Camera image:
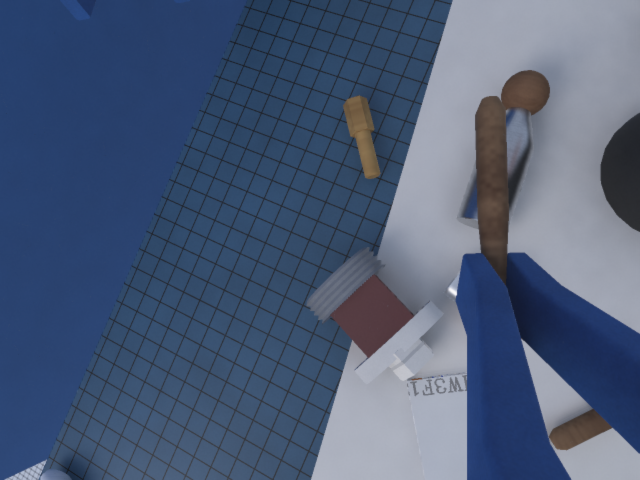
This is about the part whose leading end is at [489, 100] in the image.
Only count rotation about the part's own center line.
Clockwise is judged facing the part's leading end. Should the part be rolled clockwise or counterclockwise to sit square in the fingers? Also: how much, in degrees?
10 degrees counterclockwise
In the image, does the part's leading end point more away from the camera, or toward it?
away
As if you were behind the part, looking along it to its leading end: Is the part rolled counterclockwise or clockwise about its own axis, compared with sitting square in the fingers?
counterclockwise
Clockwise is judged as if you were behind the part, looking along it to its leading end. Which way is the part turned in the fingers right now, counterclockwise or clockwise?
counterclockwise
